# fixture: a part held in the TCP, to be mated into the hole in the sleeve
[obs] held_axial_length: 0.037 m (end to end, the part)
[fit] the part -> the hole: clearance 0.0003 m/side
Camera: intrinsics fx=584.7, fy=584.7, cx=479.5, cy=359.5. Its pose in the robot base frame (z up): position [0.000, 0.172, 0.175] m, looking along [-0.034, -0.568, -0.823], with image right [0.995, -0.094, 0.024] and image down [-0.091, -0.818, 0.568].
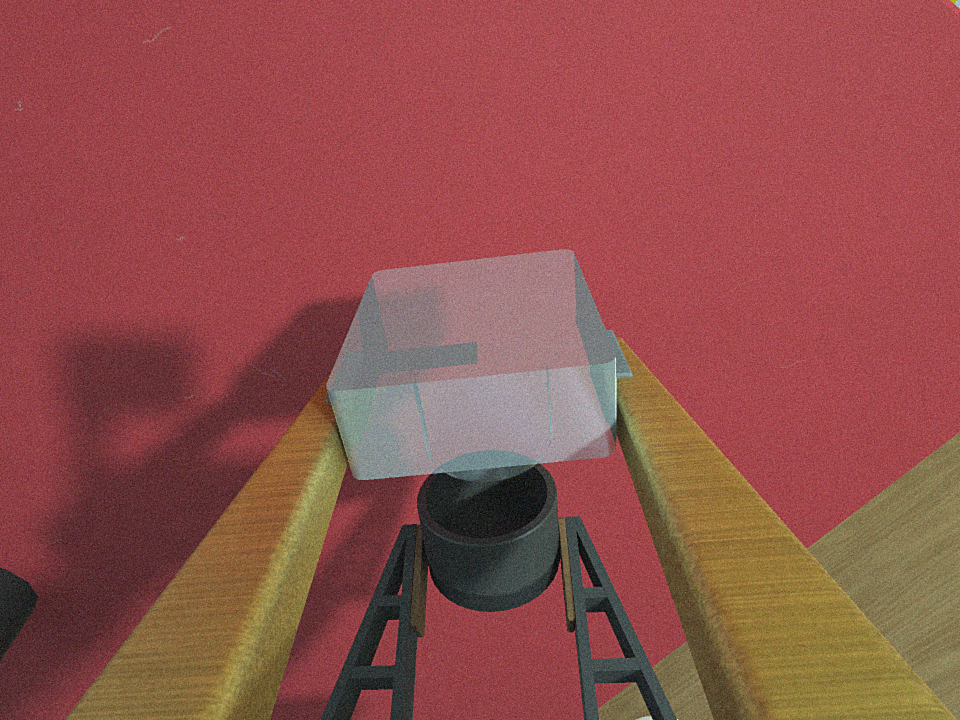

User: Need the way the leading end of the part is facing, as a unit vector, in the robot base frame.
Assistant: [0.02, -1.00, 0.08]

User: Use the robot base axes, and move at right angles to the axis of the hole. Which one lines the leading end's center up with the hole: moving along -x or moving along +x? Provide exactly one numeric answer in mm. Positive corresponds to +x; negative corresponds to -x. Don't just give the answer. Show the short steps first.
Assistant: Move right ≈ -2.3 mm, along [1.00, -0.01, -0.05]
Move farther from the camera ≈ 0.3 mm, along [-0.05, -0.11, -0.99]
x: -2.3 × 1.0 + 0.3 × -0.05 = -2.3 mm
So: -2.3

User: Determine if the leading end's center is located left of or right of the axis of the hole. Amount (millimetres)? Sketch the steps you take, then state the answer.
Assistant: Leading end at [489, 440], hole at [486, 492]
Gap along the axis ≈ 16.7 mm
Pushed straight in, it lands at [495, 492]
Its miss has a component of 8.8 px right
Scale that way ≈ 3.81 px/mm
Offset = 8.8 / 3.81 = 2.3 mm
So: right, 2.3 mm

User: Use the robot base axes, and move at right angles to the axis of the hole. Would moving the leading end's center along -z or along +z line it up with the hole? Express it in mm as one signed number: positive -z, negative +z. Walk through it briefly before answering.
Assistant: Move right ≈ -2.3 mm, along [1.00, -0.01, -0.05]
Move farther from the camera ≈ 0.3 mm, along [-0.05, -0.11, -0.99]
z: -2.3 × -0.05 + 0.3 × -0.99 = -0.2 mm
So: 0.2

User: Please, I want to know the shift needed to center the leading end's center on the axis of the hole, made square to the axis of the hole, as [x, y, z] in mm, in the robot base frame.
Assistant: [-2.3, 0.0, -0.2]

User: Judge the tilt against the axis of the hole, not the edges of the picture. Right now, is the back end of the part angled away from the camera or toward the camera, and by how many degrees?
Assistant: Toward the camera, 2 degrees

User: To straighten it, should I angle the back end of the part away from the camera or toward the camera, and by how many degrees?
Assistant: Away from the camera, 2 degrees

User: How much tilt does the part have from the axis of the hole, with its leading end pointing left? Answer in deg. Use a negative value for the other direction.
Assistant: -1
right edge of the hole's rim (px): [546, 485]
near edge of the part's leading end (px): [494, 481]
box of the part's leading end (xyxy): [430, 405, 549, 482]
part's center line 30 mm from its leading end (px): [474, 334]
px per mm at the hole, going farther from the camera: 2.6
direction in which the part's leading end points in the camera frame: [0.12, 0.86, 0.50]
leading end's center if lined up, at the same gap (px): [480, 440]
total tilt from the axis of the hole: 2°
